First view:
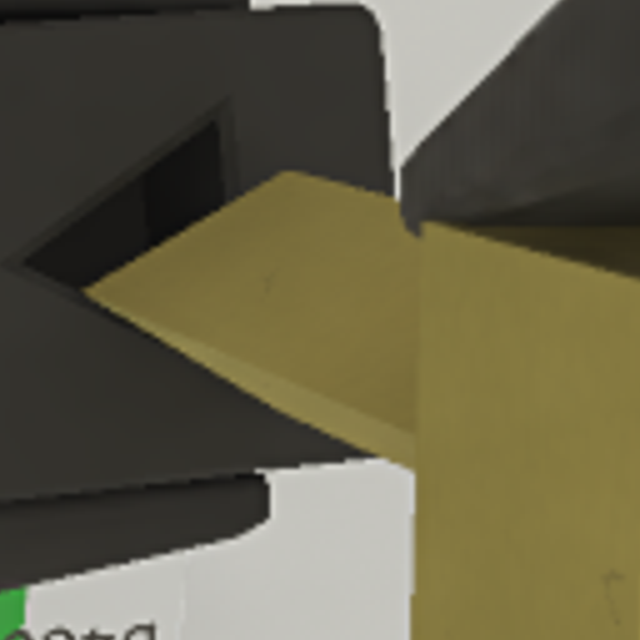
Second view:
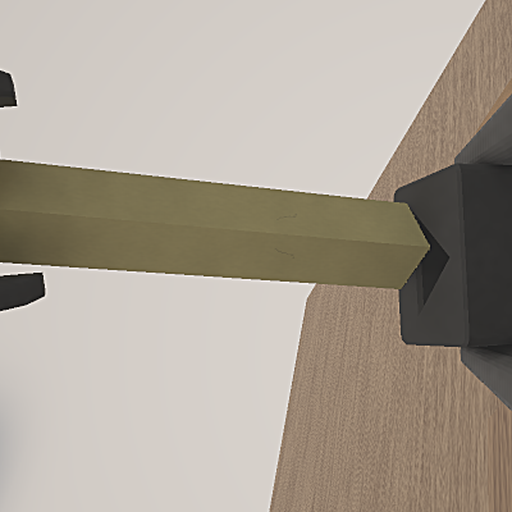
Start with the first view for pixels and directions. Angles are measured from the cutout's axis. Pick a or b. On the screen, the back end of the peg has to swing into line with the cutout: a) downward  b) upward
b

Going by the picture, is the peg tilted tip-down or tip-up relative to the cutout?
tip-up

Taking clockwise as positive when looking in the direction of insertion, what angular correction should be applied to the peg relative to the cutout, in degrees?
-5.1°

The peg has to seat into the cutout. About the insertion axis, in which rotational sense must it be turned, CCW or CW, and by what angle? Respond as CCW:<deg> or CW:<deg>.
CCW:5.1

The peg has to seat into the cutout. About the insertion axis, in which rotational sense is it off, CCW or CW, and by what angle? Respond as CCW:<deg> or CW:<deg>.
CW:5.1

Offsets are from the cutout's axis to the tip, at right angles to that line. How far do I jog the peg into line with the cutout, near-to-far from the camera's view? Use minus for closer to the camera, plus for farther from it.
-2.4 mm

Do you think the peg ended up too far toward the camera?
No

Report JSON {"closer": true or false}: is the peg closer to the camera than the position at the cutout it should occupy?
{"closer": false}

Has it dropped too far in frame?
Yes

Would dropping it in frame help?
No
